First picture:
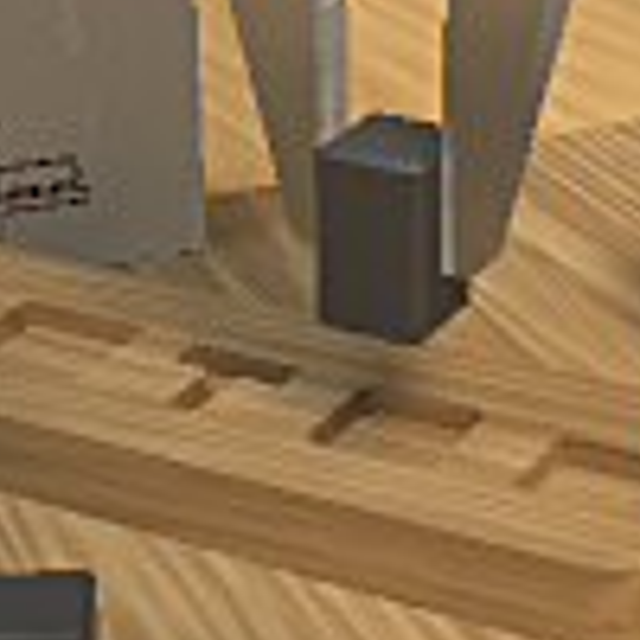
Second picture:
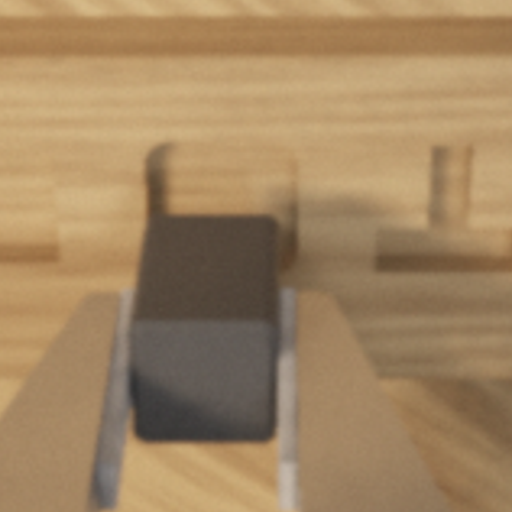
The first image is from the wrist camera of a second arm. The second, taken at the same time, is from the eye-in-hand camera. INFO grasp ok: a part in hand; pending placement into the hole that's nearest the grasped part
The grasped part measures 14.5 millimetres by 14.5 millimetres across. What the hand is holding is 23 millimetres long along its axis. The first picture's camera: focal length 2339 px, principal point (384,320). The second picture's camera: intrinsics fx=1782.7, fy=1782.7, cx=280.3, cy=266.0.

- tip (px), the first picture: (393,316)
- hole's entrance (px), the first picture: (396,425)
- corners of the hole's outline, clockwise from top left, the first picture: (299,440), (366,381), (490,410), (427,472)
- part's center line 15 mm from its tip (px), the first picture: (393,202)
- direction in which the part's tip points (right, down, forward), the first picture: [0.00, 0.90, 0.43]
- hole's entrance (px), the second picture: (221,209)
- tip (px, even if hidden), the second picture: (213,268)
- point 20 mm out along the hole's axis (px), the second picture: (215,298)
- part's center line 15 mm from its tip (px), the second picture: (207,343)
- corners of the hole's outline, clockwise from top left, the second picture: (143,141), (298,141), (297,275), (148,274)
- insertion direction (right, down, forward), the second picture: [0.00, -0.50, 0.86]
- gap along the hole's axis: 15.7 mm
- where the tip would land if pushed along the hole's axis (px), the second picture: (218,200)
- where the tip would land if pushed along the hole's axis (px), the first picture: (394,430)
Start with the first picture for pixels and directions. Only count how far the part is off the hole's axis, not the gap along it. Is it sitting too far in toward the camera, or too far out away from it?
Too far in toward the camera
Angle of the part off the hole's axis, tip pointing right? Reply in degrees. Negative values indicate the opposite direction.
-0.4
